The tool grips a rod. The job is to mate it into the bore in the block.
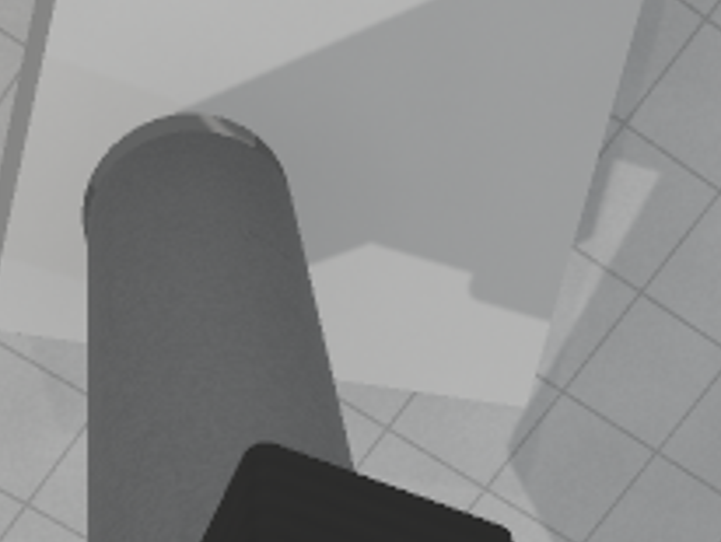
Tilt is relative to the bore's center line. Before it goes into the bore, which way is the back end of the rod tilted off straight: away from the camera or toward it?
The back end is tilted 6° away from the camera.
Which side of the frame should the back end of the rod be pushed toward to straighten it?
Right
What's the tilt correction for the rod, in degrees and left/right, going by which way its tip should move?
4° left
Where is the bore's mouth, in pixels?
(187, 212)
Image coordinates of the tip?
(191, 223)
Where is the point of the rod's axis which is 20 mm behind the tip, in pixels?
(203, 329)
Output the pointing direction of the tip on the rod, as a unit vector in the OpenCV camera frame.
[-0.08, -0.34, 0.94]
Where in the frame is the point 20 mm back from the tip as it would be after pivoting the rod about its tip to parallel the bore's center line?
(214, 307)
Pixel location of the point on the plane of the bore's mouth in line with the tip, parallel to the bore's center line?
(188, 213)
